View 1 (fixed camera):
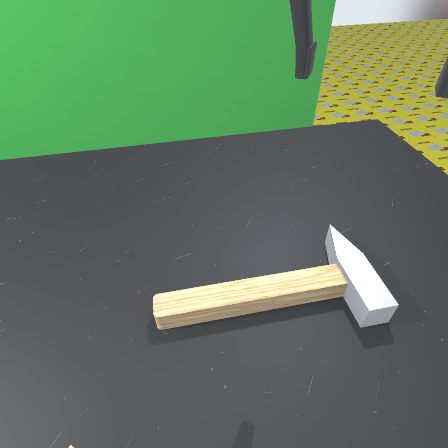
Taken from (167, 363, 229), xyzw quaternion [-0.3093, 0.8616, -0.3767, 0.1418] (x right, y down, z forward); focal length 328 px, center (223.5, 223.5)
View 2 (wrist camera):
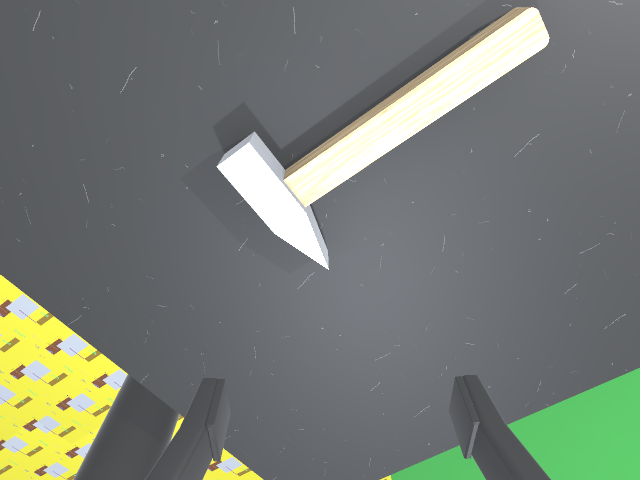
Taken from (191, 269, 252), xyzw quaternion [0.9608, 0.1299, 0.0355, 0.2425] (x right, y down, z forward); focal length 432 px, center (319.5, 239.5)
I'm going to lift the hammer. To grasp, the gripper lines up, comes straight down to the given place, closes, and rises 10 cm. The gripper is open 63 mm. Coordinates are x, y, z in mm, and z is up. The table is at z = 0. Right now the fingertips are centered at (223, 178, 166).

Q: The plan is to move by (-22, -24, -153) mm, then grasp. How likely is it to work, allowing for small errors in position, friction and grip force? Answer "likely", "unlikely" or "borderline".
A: likely
